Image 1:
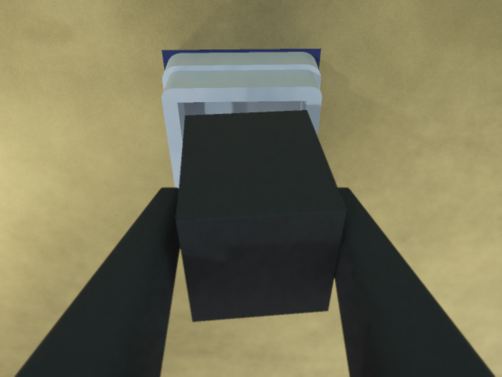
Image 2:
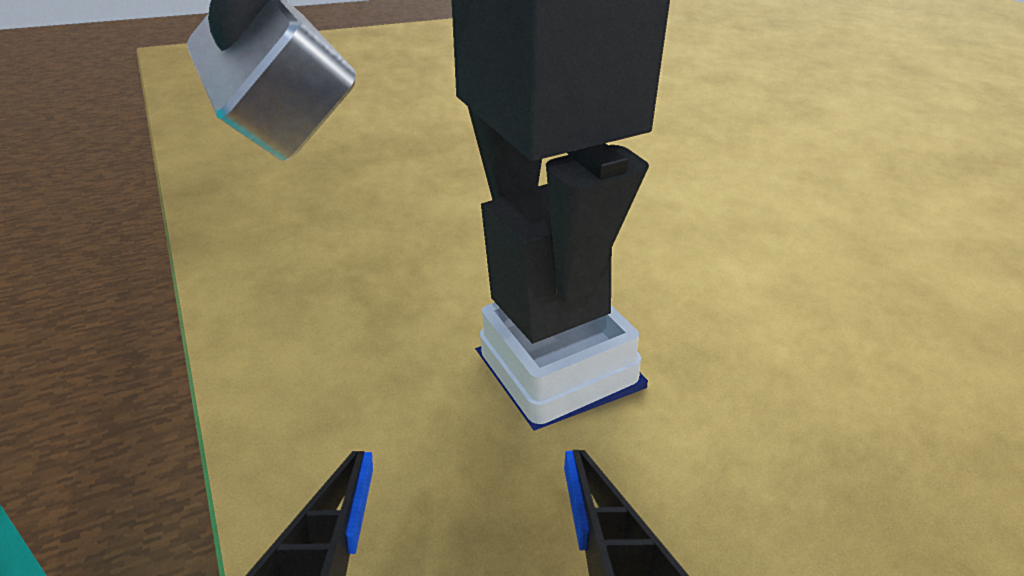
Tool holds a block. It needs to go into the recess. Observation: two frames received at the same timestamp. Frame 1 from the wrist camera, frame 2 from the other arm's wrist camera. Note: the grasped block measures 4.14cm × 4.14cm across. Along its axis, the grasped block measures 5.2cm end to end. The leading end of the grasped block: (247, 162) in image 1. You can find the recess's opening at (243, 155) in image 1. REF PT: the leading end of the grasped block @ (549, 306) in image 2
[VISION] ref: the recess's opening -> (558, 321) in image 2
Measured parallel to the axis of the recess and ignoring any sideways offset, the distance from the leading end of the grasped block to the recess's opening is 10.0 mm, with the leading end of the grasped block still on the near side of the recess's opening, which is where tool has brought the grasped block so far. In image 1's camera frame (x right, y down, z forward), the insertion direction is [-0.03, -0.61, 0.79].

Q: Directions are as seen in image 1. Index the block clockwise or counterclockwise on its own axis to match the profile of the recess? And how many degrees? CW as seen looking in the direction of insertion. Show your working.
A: Across its leading end, its midline runs from (190, 165) to (302, 159)
Matched to the recess, that would run from (190, 165) to (302, 159)
So it's rolled about 0°
Answer: 0°
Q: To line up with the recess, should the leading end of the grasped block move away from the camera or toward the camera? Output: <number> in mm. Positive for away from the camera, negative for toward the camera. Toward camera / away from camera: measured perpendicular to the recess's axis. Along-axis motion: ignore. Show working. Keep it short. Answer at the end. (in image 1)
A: Image 1: leading end at (247, 162), recess at (243, 155)
Image 2: leading end at (549, 306), recess at (558, 321)
Let g be the gap along the axis, d the offset away from image 1's camera, and s the offset to the right in image 1
s ≈ 1.5 mm
In image 1 it looks 2.5 mm out along the axis: 0.56 g + 0.83 d - 0.01 s = 2.5
In image 2 it looks -4.0 mm across the axis (right is positive): 0.86 d - 0.5 s = -4.0
Solving: g = 10.1 mm, d = -3.8 mm
Answer: 3.8
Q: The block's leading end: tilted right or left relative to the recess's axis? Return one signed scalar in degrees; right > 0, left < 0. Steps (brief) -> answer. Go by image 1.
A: Leading end at (247, 162)
50 mm back along its center line: (261, 267)
If it were straight, that would be at (249, 267)
The difference has a component of 12.0 px right
At about 3.65 px/mm, that's 12.0 / 3.65 = 3.3 mm
Its tail end leans asin(3.3 / 50) = 4° that way, so its leading end points left
Answer: -4
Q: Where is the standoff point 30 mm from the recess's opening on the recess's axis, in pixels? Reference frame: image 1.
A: (243, 205)
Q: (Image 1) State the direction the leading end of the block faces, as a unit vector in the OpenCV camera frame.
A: [-0.09, -0.61, 0.78]
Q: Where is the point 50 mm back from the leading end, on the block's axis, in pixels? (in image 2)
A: (544, 212)
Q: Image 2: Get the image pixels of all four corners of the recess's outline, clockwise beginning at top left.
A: (493, 310), (573, 281), (626, 332), (539, 368)
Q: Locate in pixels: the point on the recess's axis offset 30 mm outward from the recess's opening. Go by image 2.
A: (557, 271)
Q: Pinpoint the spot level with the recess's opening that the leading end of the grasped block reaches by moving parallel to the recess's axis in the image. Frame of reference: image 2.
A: (549, 322)
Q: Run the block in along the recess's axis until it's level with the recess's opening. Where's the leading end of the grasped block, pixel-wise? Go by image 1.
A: (246, 147)
